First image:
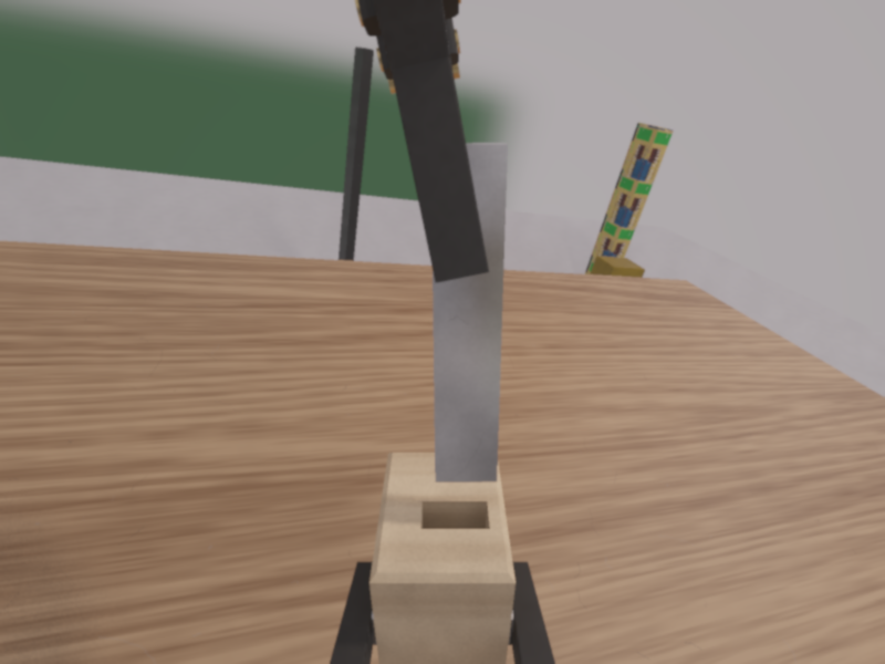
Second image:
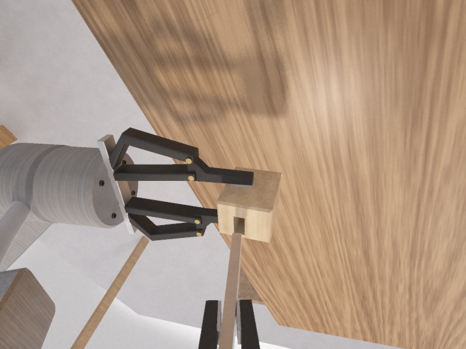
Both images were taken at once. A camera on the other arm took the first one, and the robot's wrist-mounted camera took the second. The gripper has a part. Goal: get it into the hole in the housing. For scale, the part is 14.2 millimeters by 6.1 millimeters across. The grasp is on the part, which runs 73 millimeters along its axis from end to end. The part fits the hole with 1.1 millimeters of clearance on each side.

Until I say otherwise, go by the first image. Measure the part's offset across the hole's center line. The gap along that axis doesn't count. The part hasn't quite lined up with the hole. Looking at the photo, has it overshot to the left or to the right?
It has overshot to the right.

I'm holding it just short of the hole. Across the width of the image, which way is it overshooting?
To the right.

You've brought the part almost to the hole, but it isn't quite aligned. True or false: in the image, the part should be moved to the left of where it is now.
True

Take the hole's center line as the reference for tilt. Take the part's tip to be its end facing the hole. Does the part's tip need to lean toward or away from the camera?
It needs to lean away from the camera.

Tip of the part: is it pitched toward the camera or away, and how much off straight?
Toward, 11.5°

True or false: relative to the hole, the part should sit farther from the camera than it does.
False

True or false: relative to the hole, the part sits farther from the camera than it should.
True
